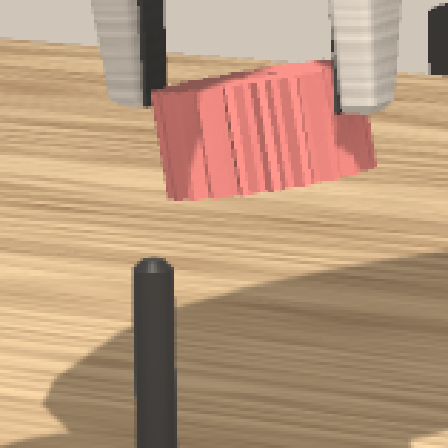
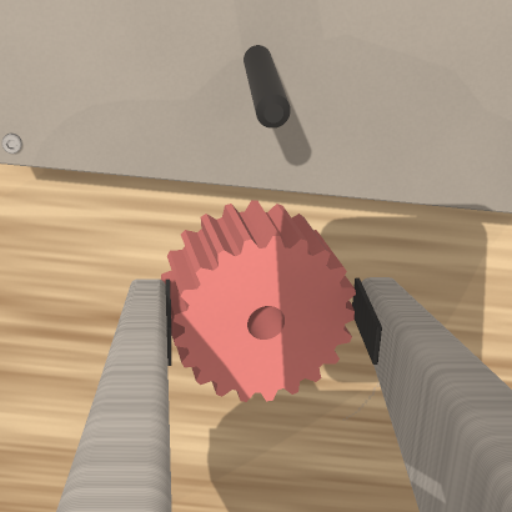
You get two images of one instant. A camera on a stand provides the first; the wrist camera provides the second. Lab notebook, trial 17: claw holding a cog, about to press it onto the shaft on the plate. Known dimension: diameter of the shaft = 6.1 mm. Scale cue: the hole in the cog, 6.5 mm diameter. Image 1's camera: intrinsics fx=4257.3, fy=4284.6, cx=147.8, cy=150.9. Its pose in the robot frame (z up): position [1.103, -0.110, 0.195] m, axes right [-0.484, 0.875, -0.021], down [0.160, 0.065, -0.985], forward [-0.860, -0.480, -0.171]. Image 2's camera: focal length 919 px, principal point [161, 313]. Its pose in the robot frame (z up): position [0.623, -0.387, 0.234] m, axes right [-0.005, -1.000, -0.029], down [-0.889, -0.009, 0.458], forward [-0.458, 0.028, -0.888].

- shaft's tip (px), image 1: [152, 259]
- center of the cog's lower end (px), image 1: [271, 181]
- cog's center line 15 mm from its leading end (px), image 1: [256, 81]
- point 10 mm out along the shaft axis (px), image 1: [151, 190]
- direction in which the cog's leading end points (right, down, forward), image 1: [0.16, 0.98, 0.08]
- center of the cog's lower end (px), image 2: [245, 281]
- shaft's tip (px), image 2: [273, 113]
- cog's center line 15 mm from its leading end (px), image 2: [264, 320]
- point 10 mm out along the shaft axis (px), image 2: [278, 129]
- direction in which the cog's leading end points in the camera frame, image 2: [-0.13, -0.46, 0.88]
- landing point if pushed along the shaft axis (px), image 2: [243, 266]
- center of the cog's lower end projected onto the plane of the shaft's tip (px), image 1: [272, 226]

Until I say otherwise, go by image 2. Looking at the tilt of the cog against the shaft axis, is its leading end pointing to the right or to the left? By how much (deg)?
left, 9 deg

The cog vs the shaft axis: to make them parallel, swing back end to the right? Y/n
no

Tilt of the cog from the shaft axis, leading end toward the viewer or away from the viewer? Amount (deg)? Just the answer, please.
toward, 3 deg

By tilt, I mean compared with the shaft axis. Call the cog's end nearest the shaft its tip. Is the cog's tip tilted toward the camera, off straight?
Yes.

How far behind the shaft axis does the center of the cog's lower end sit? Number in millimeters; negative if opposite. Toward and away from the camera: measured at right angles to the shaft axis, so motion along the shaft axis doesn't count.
28

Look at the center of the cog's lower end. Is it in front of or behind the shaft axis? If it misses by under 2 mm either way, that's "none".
behind
